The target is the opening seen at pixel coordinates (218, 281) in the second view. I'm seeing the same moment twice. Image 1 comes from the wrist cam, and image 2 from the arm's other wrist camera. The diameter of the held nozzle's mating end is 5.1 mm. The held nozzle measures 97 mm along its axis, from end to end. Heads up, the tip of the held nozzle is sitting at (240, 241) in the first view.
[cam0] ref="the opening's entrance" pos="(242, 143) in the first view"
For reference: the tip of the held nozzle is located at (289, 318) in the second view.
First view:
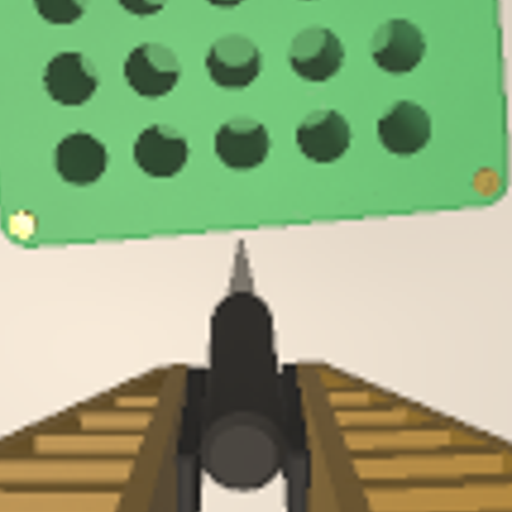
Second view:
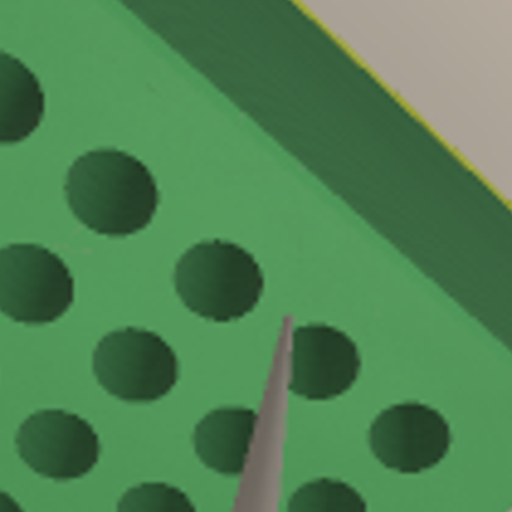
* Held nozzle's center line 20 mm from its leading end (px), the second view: (270, 423)
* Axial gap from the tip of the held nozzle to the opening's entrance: 26.1 mm
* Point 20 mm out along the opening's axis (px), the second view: (202, 362)
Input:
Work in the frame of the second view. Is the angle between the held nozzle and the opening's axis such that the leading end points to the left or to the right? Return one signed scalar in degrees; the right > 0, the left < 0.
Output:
2
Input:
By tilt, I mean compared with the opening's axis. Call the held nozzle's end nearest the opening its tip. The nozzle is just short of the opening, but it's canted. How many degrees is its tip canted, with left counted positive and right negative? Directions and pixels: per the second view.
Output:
-2°
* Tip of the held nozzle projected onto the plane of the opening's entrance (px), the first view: (241, 209)
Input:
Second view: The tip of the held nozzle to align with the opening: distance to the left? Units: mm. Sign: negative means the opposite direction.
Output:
8.2
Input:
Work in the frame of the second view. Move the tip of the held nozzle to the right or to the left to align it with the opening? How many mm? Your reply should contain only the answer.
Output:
8.2 mm left
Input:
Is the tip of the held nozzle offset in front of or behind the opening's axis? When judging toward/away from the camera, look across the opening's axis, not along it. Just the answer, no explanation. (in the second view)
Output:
In front
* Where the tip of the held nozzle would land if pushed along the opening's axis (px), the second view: (300, 215)
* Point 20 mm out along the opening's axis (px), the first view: (242, 161)
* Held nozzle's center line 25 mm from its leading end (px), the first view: (241, 275)
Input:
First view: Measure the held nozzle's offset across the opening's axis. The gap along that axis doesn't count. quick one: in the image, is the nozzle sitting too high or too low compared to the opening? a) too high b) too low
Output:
b
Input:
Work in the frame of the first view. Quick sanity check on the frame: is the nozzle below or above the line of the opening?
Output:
Below
